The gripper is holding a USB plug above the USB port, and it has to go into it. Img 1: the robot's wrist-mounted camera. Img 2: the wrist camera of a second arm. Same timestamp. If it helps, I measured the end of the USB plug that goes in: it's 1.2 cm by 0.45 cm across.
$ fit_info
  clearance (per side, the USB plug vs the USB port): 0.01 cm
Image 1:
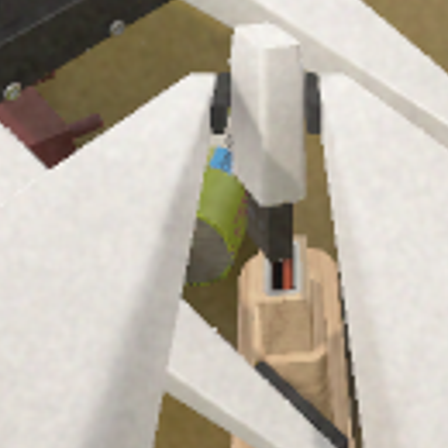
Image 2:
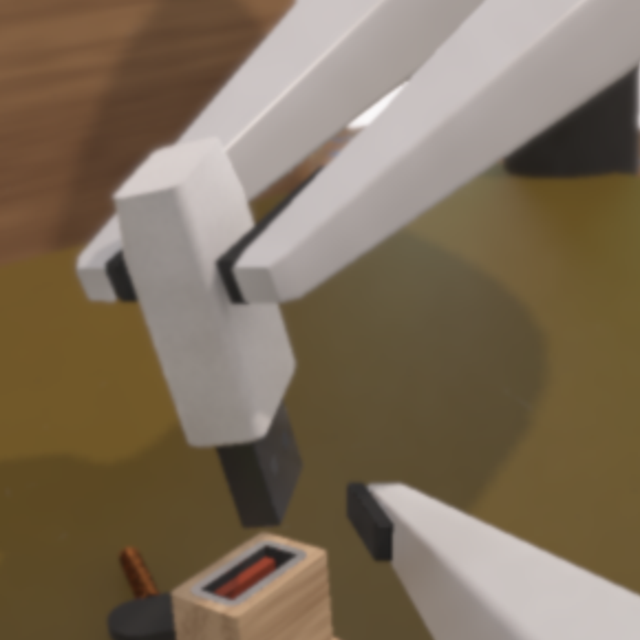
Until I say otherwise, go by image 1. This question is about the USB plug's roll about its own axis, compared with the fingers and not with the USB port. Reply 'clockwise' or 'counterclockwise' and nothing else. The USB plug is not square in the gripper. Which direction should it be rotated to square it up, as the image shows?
clockwise
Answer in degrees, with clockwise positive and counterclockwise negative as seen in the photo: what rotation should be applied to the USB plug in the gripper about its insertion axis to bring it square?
+21°
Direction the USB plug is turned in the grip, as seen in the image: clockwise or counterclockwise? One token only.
counterclockwise
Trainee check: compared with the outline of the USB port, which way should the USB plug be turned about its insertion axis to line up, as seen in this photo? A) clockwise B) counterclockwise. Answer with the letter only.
A
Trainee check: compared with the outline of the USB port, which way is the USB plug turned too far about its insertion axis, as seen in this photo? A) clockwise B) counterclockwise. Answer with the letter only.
B
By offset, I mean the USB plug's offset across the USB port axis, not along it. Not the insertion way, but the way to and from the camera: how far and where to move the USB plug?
3.3 mm farther from the camera
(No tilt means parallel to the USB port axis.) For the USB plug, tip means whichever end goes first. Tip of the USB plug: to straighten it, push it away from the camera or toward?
Away
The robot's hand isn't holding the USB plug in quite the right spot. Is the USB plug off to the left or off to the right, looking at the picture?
It's off to the left.
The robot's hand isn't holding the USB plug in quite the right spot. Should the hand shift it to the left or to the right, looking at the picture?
It should shift it to the right.
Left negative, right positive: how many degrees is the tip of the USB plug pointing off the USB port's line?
-6°
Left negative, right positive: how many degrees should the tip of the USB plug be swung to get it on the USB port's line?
6°
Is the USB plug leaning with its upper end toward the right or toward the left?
Its upper end is leaning toward the right.
